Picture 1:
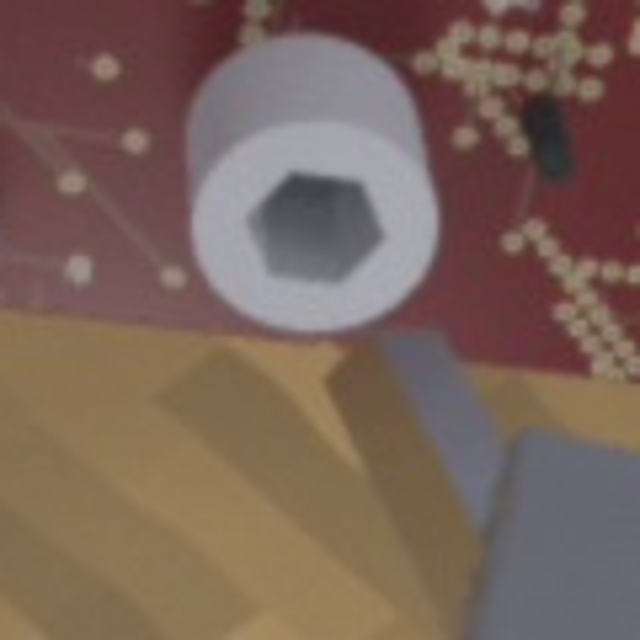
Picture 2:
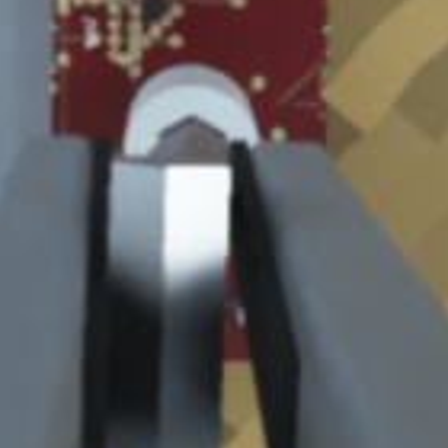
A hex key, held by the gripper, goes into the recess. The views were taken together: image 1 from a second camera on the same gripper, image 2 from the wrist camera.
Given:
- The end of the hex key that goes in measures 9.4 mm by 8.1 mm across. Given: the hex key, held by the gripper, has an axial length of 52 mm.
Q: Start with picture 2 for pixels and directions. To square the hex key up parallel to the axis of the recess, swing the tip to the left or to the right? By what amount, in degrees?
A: left, 2 degrees
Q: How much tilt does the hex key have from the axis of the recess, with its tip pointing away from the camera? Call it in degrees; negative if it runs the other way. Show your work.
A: If it were straight, the hex key would be seen about 16° from end-on
It's seen about 6° from end-on
Its back end leans 16 - 6 = 10° nearer to the camera, so its tip points further from the camera
Final answer: 10
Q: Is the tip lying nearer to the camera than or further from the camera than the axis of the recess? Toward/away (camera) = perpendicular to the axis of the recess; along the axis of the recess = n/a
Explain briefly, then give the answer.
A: Picture 2: tip at (194, 163), recess at (192, 152)
Picture 1: tip at (389, 377), recess at (316, 229)
Let g be the gap along the axis, d the offset away from picture 2's camera, and s the offset to the right in picture 2
s ≈ 0.3 mm
In picture 2 it looks 1.2 mm out along the axis: 0.27 g + 0.96 d = 1.2
In picture 1 it looks 9.9 mm out along the axis: 0.53 g - 0.19 d + 0.83 s = 9.9
Solving: g = 16.9 mm, d = -3.5 mm
Final answer: nearer
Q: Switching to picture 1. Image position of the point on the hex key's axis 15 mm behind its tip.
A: (460, 512)
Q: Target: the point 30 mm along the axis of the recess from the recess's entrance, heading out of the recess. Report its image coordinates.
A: (352, 494)
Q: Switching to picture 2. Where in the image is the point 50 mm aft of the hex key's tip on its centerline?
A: (167, 234)
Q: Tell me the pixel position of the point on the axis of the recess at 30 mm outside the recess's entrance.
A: (195, 236)
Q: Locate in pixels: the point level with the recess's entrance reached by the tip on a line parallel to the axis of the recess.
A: (192, 124)
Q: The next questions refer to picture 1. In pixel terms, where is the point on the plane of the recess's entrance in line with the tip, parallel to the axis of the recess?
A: (366, 237)
